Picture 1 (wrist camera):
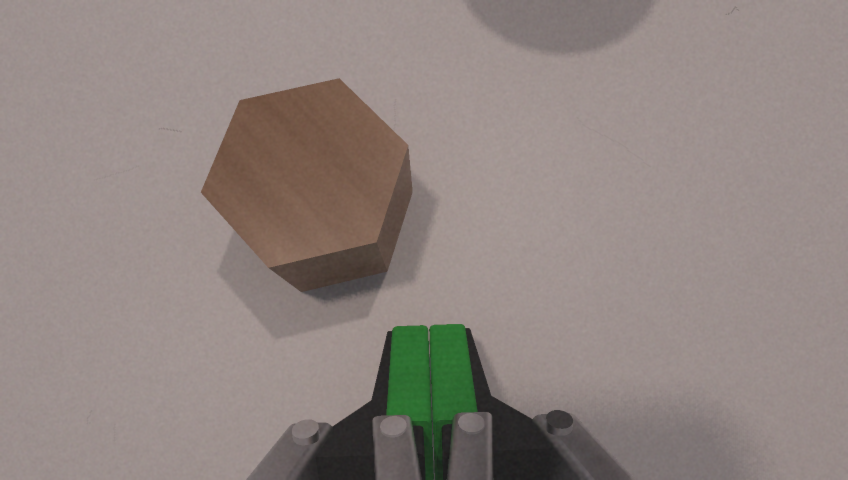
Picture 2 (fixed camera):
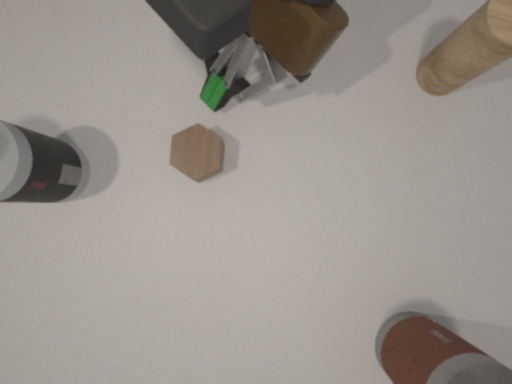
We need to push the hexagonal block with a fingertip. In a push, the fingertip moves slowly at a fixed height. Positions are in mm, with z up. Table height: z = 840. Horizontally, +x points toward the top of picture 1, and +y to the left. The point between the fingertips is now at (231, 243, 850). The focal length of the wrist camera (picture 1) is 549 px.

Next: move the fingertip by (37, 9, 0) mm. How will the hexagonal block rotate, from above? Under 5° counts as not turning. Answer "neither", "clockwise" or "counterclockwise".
counterclockwise
